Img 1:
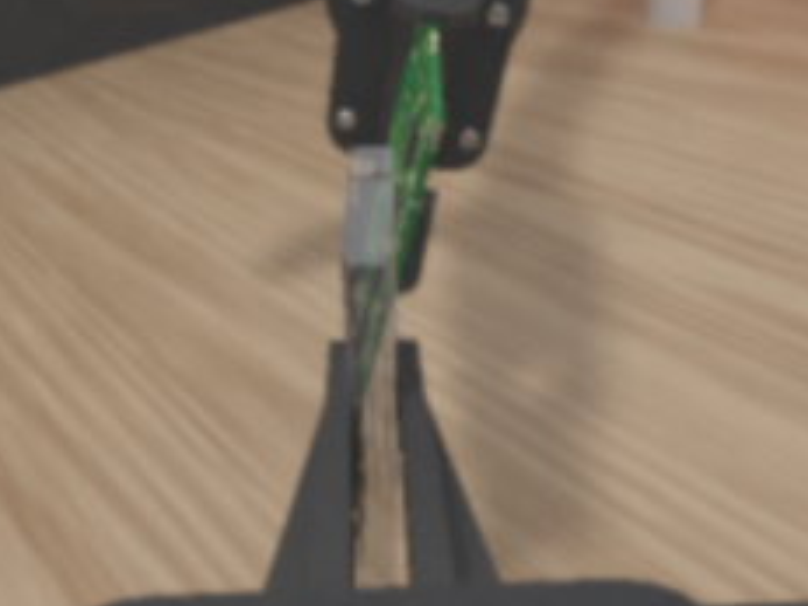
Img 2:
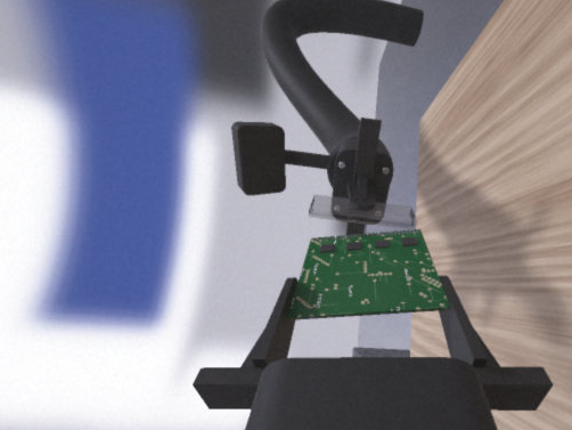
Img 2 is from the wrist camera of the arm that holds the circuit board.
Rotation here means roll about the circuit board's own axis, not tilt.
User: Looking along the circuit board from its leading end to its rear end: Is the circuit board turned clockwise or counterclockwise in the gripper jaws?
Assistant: Clockwise

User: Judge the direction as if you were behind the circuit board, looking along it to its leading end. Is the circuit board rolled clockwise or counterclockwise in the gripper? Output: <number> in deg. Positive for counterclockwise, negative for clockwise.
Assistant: 4

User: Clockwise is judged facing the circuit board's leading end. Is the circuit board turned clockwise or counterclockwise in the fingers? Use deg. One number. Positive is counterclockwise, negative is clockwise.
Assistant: -4
